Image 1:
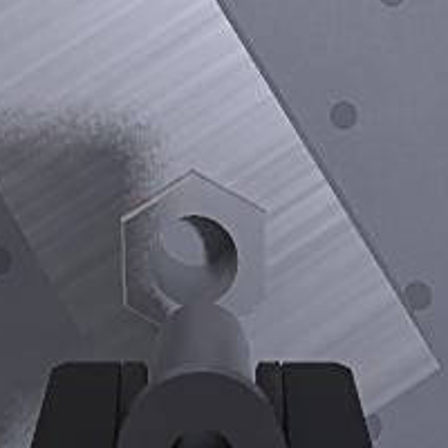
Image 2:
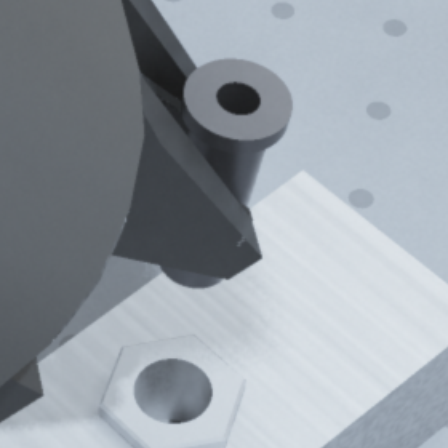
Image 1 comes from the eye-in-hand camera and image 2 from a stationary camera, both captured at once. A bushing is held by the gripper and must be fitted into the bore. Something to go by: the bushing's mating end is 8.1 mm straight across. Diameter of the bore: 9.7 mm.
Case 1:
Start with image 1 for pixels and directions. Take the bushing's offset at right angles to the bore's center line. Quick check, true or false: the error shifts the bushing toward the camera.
True
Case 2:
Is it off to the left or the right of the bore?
right
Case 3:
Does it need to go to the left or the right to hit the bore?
left
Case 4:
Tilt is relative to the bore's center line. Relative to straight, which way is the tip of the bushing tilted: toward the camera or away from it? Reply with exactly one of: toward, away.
away
